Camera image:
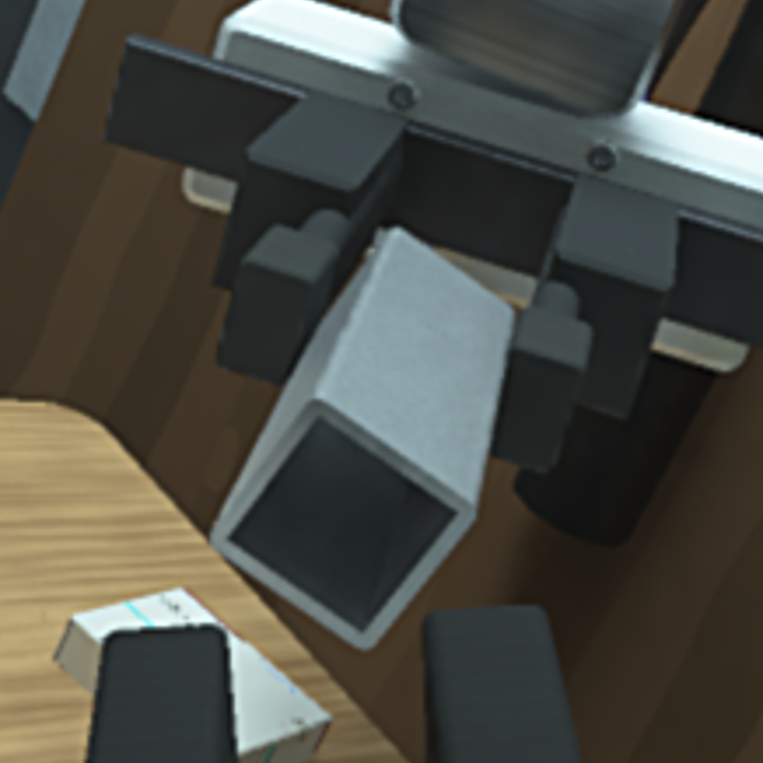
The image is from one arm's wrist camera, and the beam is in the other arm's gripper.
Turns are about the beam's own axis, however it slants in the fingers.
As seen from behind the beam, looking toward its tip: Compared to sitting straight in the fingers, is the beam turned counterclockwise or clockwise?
counterclockwise
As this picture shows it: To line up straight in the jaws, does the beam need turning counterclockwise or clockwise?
counterclockwise
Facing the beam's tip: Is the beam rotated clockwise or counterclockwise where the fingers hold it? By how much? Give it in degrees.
clockwise, 19°
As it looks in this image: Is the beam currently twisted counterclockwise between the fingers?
no
